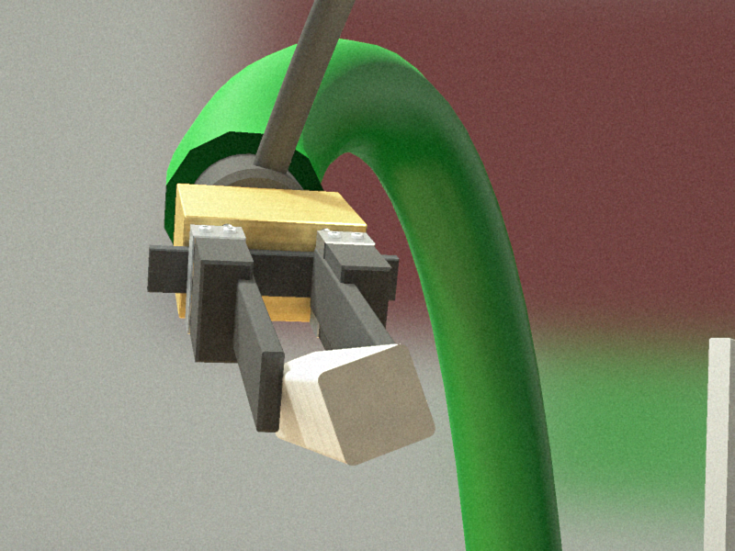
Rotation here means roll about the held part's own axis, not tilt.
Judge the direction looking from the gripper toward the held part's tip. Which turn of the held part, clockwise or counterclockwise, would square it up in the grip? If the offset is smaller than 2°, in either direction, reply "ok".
counterclockwise
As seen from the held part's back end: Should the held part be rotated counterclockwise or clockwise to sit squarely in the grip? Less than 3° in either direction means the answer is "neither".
counterclockwise
